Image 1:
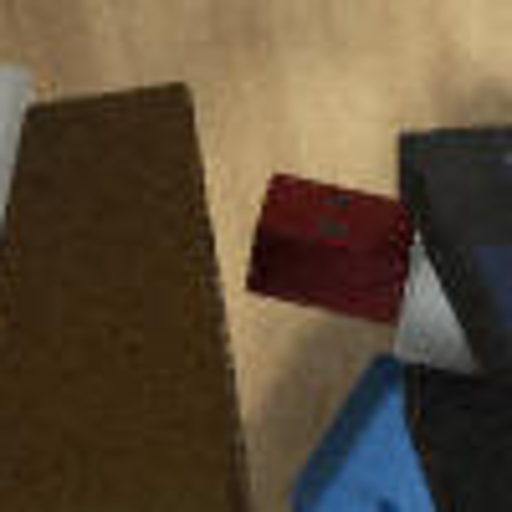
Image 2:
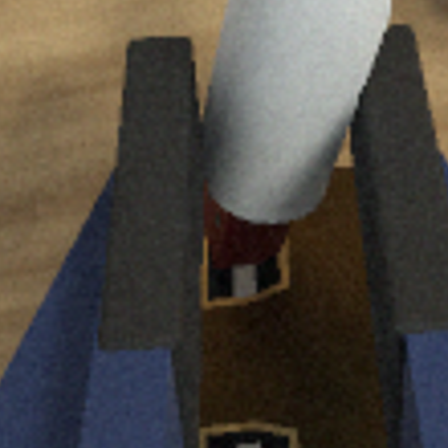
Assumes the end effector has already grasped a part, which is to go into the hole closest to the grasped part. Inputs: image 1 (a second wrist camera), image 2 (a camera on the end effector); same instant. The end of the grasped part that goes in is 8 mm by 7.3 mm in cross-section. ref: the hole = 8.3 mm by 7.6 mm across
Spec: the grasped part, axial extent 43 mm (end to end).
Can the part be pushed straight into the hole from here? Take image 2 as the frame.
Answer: Not yet. Swing the part's tail end 15° to the left and 15° away from the viewer, pivoting on its tip. Turn it 12° clockwise, as seen from its tail end. Shift the part 1.4 mm toward the viewer. Then slide it straight in.
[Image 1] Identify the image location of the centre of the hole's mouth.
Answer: [214, 246]
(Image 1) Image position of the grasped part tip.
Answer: [257, 235]
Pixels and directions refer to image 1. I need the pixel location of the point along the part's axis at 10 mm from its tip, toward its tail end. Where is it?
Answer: [381, 263]
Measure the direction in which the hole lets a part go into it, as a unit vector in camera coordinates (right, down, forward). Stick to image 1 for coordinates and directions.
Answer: [-0.99, 0.15, 0.06]
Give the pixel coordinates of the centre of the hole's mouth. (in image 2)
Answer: [243, 267]
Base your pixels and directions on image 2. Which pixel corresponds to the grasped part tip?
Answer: [240, 233]
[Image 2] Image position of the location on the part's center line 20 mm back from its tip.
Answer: [275, 113]
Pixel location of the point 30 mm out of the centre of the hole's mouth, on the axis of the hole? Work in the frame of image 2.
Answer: [194, 32]
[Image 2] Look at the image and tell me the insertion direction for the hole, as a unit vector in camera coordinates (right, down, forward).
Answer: [0.10, 0.75, 0.65]
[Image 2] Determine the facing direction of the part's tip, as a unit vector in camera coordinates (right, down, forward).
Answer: [-0.22, 0.60, 0.77]
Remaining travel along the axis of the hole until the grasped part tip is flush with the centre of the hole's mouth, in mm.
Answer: 3.5 mm
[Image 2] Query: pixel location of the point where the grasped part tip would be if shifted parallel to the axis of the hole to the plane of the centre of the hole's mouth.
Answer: [245, 257]
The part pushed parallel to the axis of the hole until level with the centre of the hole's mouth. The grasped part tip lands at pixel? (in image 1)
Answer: [213, 241]
